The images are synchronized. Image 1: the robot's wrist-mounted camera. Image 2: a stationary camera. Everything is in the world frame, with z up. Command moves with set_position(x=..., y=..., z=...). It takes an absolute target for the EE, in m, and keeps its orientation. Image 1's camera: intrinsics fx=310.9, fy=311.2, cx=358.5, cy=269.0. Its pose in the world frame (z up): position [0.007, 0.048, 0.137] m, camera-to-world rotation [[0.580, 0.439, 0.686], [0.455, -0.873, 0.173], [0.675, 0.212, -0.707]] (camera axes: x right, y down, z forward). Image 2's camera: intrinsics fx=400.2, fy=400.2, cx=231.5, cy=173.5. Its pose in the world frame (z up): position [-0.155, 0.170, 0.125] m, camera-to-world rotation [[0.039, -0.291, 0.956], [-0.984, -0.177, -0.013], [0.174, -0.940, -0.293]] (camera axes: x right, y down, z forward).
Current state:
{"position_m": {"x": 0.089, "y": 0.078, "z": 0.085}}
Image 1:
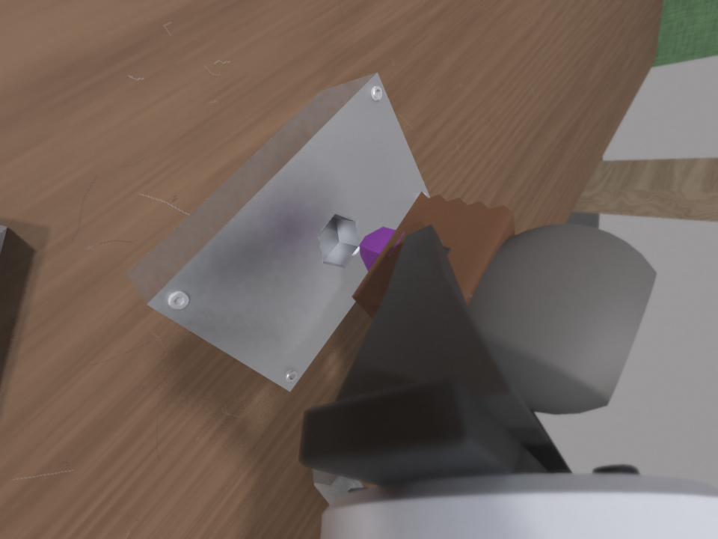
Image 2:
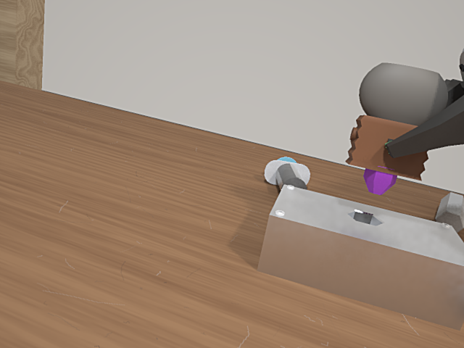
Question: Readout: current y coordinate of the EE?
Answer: 0.078 m
